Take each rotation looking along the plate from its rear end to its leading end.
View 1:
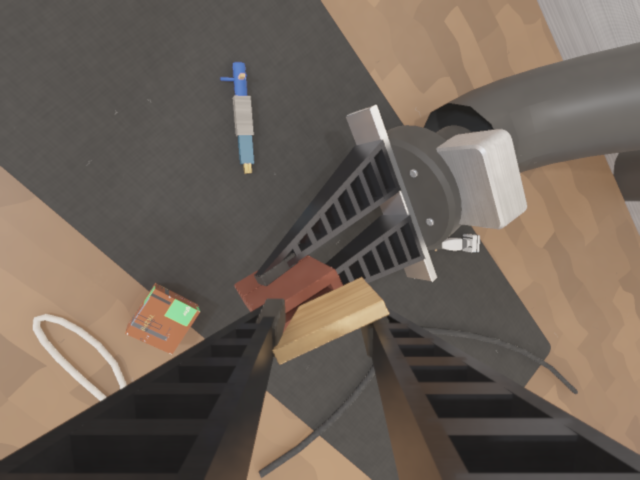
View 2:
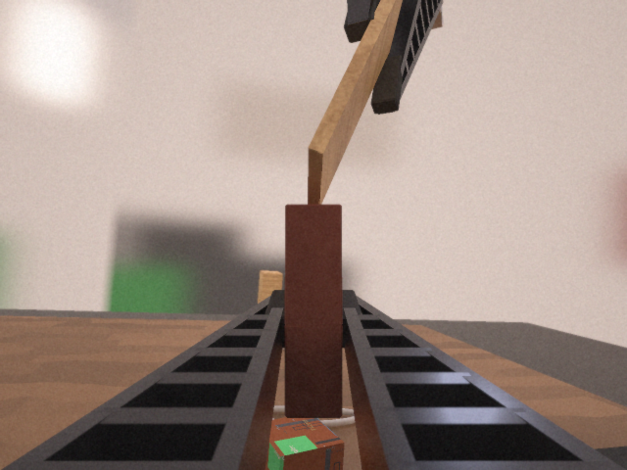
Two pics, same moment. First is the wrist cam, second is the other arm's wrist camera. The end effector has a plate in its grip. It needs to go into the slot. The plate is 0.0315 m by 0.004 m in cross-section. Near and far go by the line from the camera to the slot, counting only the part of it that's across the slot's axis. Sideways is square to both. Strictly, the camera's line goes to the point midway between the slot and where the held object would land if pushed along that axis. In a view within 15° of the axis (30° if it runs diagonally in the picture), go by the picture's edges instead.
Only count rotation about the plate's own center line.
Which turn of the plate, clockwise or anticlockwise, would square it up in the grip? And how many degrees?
clockwise, 25°

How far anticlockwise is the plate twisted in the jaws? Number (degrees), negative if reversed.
25
